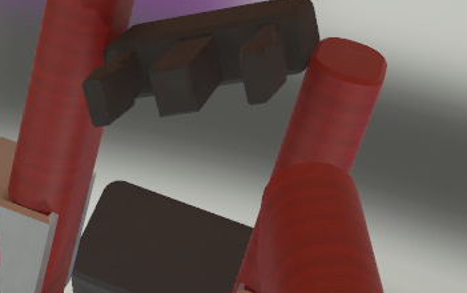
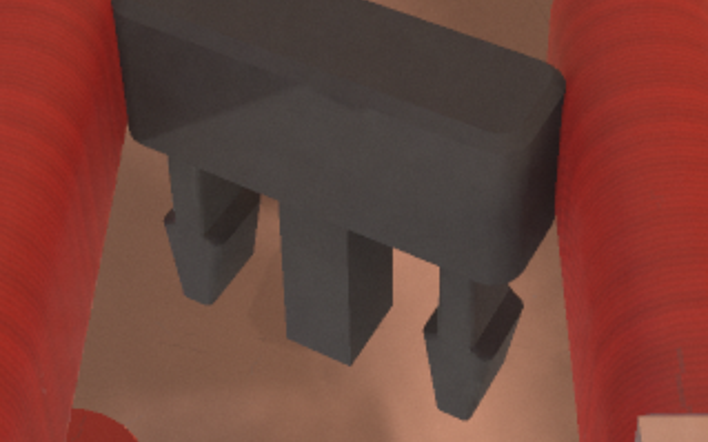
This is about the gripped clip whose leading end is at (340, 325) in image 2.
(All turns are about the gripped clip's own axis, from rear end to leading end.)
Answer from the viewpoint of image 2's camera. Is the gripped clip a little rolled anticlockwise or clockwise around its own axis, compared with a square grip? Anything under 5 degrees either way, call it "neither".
clockwise
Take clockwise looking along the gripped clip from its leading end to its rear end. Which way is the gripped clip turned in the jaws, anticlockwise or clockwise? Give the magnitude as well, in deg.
anticlockwise, 28 degrees
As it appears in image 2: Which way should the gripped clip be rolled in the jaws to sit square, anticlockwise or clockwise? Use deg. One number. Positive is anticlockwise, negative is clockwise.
28
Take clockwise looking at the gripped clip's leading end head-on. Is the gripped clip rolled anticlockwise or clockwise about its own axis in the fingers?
anticlockwise
